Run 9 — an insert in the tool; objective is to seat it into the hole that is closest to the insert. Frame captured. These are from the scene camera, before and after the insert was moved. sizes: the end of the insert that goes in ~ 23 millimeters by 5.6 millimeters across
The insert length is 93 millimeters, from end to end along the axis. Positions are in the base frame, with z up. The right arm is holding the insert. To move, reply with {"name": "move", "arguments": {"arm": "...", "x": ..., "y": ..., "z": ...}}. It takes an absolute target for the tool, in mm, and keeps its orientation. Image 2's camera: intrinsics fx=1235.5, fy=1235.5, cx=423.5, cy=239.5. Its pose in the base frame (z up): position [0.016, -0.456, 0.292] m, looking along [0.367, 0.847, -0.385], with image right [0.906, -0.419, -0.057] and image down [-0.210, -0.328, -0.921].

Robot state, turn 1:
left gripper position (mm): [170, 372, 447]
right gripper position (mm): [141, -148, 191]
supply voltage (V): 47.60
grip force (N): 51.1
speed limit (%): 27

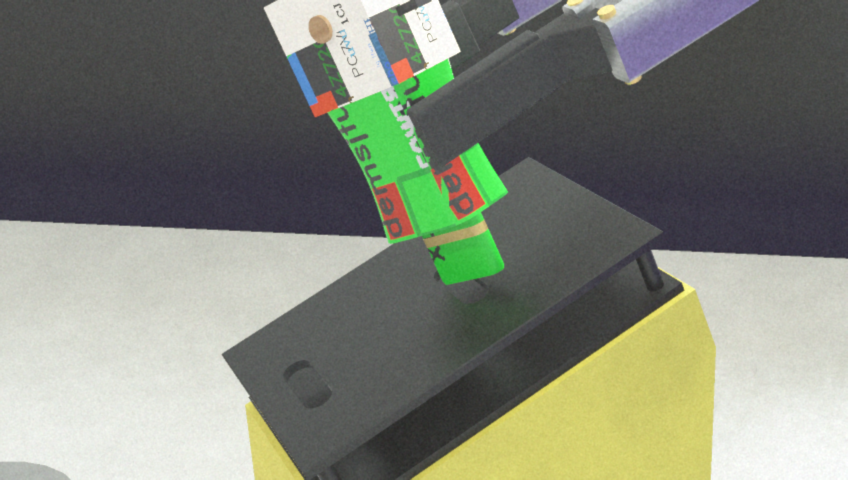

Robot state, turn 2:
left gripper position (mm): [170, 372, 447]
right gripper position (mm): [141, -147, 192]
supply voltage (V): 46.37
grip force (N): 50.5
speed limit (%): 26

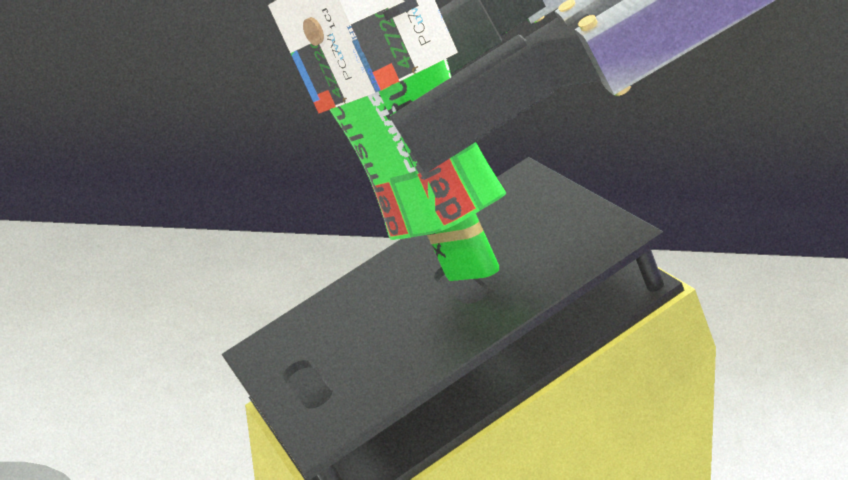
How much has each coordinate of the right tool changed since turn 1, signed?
[0, 1, 1]
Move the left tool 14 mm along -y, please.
{"name": "move", "arguments": {"arm": "left", "x": 170, "y": 358, "z": 447}}
